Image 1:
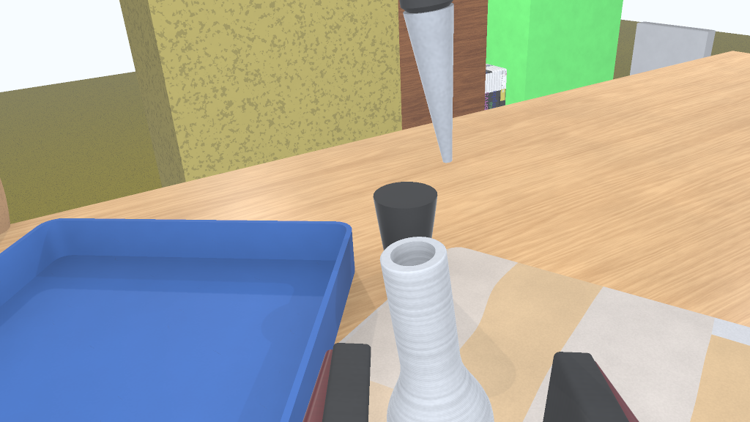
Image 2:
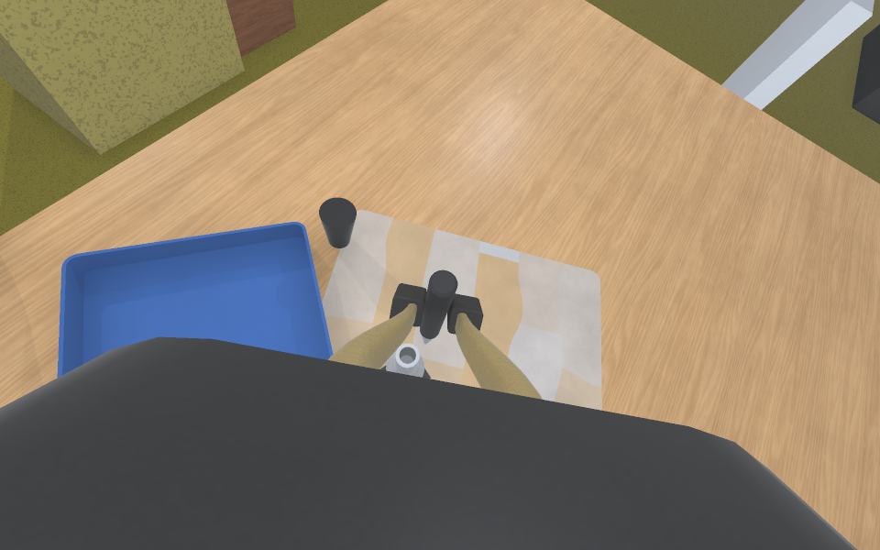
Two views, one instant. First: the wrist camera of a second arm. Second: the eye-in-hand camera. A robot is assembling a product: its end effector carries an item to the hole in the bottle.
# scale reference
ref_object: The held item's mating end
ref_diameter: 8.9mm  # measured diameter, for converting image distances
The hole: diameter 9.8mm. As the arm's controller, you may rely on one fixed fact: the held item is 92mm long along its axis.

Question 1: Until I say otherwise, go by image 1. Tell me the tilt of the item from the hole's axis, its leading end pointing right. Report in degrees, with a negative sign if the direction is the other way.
0
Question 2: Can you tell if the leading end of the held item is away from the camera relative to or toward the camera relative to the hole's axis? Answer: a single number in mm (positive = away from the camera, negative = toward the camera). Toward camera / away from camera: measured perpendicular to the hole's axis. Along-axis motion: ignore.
-0.3
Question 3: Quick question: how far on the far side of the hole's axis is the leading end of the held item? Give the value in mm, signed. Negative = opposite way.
-0.3
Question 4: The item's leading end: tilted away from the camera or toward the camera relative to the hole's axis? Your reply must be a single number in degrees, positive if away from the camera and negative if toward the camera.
-1
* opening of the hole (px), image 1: [412, 253]
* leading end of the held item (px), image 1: [447, 161]
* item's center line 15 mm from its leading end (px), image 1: [438, 86]
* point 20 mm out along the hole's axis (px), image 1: [399, 168]
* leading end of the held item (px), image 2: [425, 342]
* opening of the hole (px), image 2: [407, 355]
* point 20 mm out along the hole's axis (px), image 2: [408, 348]
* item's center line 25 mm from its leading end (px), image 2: [429, 331]
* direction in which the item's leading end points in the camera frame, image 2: [-0.10, 0.37, 0.92]
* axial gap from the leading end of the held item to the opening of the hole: 20.1 mm
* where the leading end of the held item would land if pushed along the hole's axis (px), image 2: [423, 349]
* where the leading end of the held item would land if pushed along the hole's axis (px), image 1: [458, 247]
